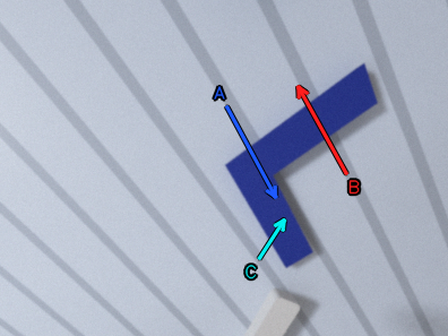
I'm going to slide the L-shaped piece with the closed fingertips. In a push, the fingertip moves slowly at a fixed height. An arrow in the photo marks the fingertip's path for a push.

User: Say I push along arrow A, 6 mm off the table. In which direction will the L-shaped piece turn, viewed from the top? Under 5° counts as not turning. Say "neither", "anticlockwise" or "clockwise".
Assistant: anticlockwise

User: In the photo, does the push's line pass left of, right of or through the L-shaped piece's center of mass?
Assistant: Left of it

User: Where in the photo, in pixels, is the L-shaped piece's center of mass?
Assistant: (288, 174)

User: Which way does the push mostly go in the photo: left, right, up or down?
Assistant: down
